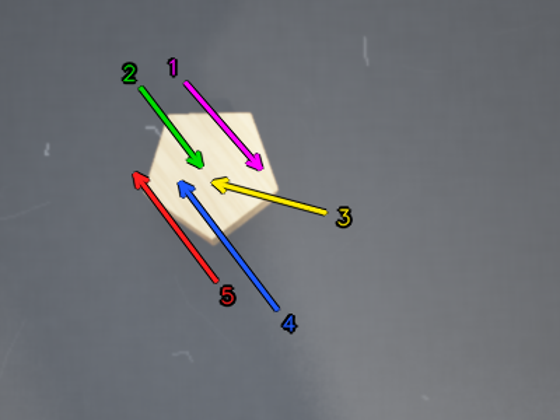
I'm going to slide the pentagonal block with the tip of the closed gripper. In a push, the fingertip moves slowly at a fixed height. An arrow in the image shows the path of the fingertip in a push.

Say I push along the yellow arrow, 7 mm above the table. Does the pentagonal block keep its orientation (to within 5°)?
Yes
